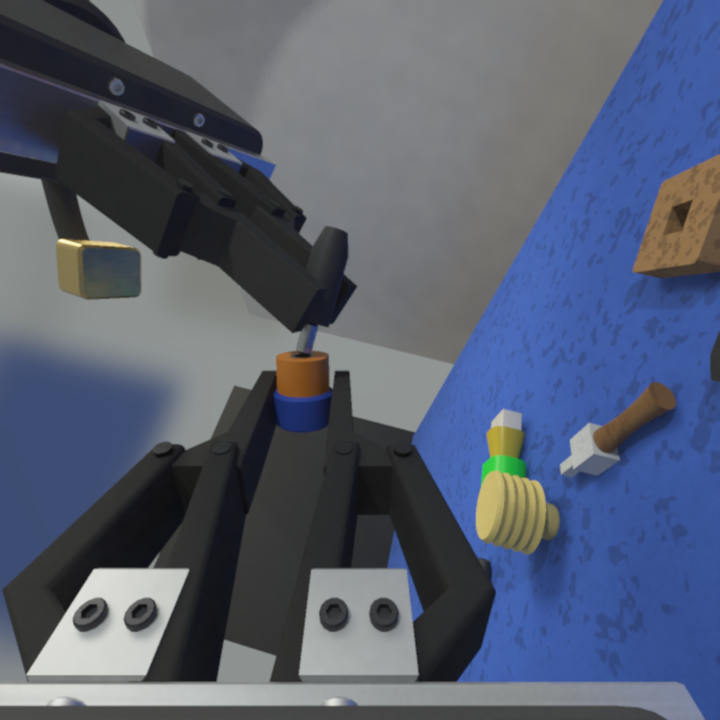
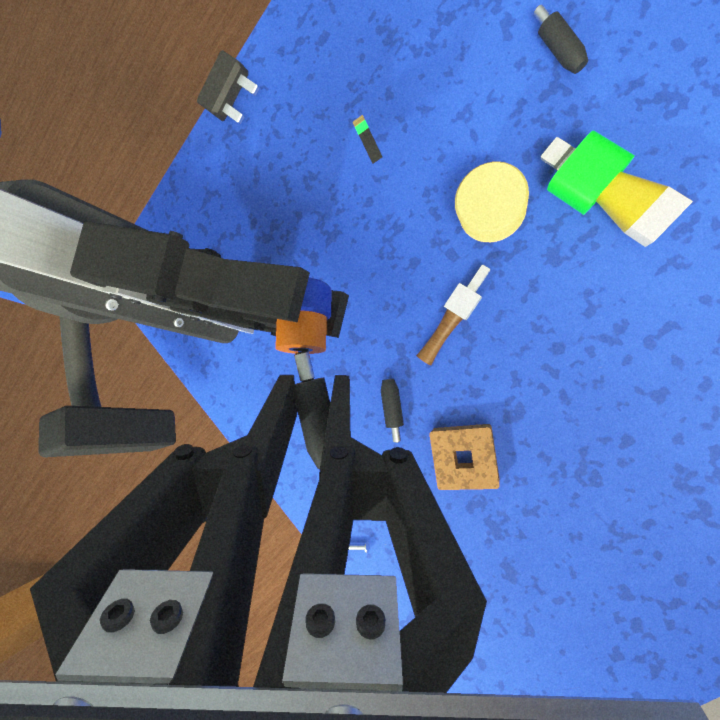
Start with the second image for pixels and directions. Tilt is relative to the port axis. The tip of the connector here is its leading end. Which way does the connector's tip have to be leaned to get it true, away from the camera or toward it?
Away
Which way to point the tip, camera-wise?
Away from the camera.
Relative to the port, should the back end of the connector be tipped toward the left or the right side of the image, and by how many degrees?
Toward the left side, 15 degrees
